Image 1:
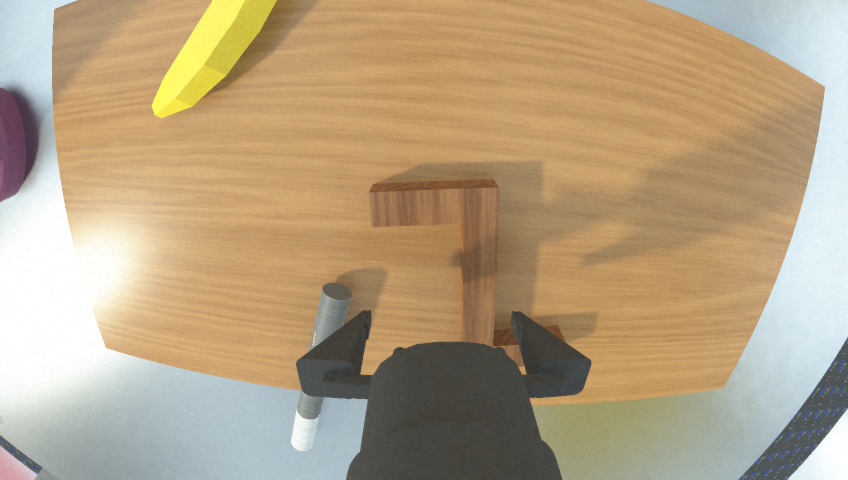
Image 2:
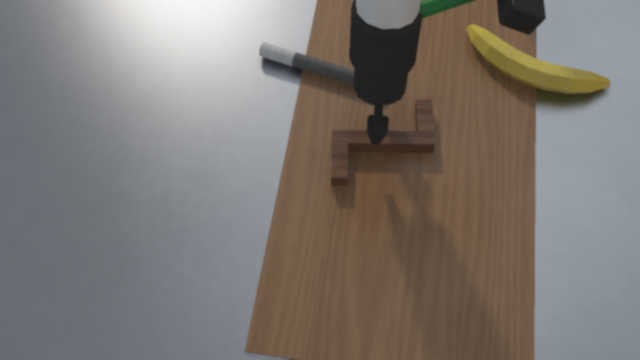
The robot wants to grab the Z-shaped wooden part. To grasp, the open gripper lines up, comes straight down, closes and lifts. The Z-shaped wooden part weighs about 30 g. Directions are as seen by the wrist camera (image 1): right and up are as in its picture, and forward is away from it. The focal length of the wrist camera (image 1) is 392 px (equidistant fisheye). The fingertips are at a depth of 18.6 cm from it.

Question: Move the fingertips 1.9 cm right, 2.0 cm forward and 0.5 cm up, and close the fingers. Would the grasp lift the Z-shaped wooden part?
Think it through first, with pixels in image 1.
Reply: Open fingertips: (412, 299) and (537, 299)
Their height above the table: 0.7 cm
Way in: clear.
The fingers overlap it by 0.9 cm from their tips.
Width at the pads: 1.6 cm
Once gripped, the pads press on it head-on.
Weight: about 30 g
Center of mass: (477, 283), 1.1 cm horizontally from the middle of where it's gripped
The pads can hold that.
Answer: Yes

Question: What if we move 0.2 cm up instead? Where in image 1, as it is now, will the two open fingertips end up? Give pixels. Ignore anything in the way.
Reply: (371, 312) and (511, 313)

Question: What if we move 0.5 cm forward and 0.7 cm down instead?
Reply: (372, 328) and (508, 328)

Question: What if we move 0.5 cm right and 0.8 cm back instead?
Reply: (380, 320) and (525, 320)

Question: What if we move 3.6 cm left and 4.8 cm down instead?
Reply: (305, 402) and (436, 408)
